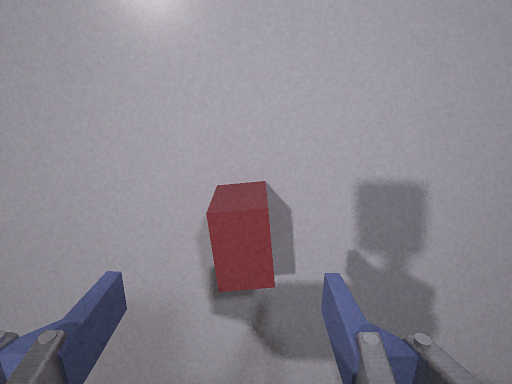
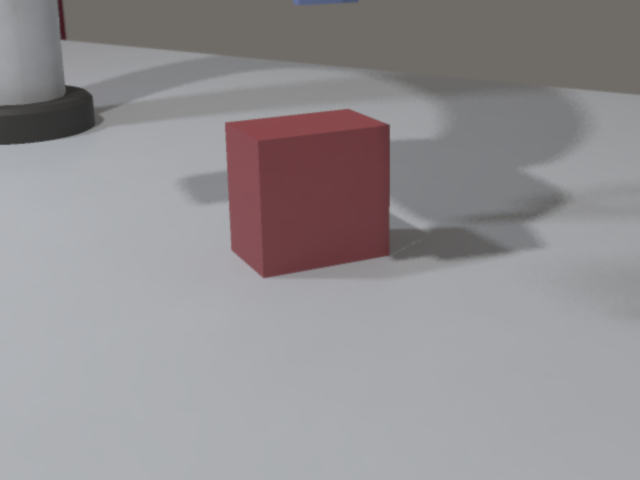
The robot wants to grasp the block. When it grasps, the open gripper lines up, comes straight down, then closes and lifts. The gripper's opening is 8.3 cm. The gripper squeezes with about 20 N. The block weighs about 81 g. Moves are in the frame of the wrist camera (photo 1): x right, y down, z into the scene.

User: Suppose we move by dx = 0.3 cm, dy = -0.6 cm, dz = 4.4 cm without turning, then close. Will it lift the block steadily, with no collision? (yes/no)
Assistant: no

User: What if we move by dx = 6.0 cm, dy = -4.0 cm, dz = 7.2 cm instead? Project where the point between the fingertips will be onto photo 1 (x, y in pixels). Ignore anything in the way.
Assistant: (326, 194)

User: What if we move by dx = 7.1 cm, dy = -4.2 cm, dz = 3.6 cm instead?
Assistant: (363, 191)

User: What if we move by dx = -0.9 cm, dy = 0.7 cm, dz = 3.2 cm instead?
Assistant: (212, 285)

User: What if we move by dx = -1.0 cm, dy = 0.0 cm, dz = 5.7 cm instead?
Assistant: (217, 261)

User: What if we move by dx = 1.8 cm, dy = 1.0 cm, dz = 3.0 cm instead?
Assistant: (264, 291)

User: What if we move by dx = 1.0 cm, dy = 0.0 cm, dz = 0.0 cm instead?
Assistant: (248, 291)

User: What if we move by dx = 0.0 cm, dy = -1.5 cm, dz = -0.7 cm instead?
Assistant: (221, 260)
